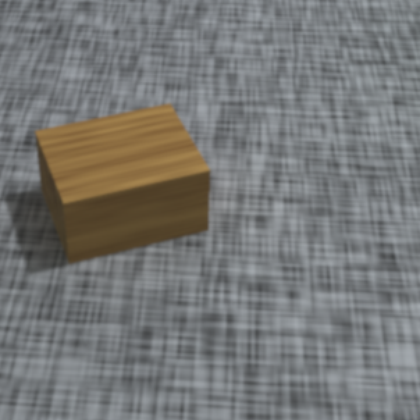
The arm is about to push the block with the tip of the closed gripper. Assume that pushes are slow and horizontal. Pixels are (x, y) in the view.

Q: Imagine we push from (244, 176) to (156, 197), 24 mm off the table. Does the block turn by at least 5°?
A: Yes.
